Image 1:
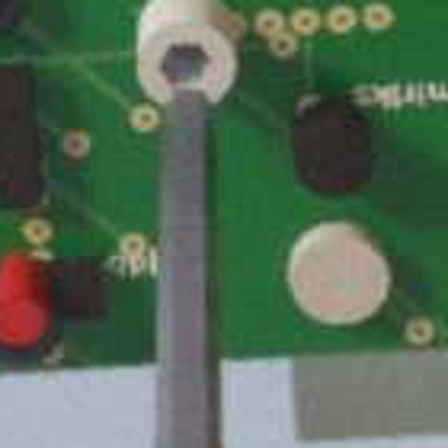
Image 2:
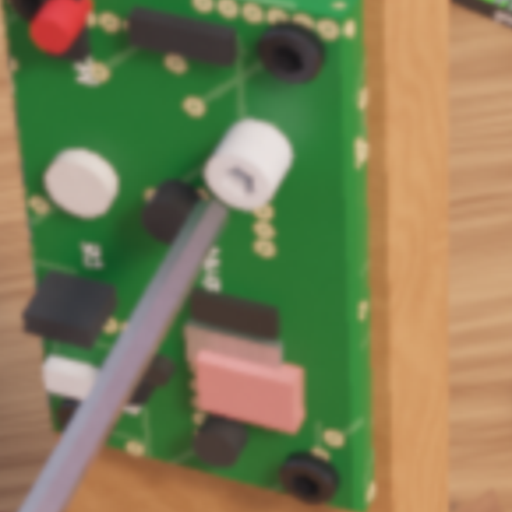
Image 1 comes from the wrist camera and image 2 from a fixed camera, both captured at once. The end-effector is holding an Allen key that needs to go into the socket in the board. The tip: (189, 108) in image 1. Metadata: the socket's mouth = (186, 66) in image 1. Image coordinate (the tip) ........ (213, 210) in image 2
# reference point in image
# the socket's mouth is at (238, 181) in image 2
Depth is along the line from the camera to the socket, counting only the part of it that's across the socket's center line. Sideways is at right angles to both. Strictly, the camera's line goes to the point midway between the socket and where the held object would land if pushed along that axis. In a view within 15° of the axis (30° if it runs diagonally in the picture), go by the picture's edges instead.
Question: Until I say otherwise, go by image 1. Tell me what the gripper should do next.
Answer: Roll the Allen key 4° anticlockwise, as seen from its rear end. Shift the Allen key 0.7 mm nearer to the camera. Then push it straight in.
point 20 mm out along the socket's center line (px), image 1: (181, 230)
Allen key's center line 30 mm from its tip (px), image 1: (188, 383)
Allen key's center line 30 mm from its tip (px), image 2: (87, 432)
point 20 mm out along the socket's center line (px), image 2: (154, 320)
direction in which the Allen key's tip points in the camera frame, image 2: [0.36, -0.60, 0.71]
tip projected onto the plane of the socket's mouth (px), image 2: (231, 181)
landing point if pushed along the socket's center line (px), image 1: (190, 75)

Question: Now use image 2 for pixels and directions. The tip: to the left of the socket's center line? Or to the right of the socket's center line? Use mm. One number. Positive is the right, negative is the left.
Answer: -0.6
